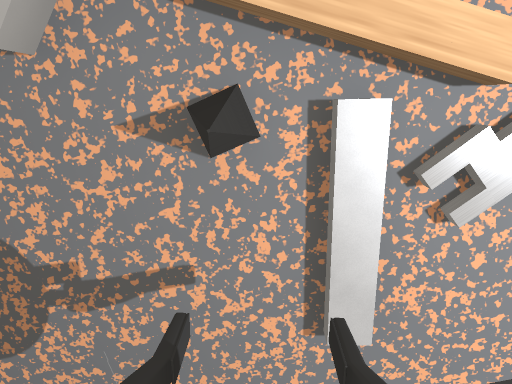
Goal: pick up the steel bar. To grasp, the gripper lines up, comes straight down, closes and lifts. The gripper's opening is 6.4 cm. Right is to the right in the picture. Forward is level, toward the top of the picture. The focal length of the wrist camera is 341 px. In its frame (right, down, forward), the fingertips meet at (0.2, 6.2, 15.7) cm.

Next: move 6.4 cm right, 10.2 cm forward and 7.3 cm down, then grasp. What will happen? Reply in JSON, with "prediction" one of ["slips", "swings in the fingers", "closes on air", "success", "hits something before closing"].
{"prediction": "swings in the fingers"}

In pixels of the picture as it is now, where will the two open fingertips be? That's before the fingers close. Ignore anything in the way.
(316, 96) and (427, 98)

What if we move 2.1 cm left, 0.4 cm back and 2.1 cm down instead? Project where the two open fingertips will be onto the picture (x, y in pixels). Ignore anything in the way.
(159, 304) and (281, 308)

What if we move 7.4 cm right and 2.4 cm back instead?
(347, 371) and (484, 376)

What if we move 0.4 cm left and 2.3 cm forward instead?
(177, 280) and (322, 285)

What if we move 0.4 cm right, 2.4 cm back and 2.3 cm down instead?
(208, 335) and (326, 339)
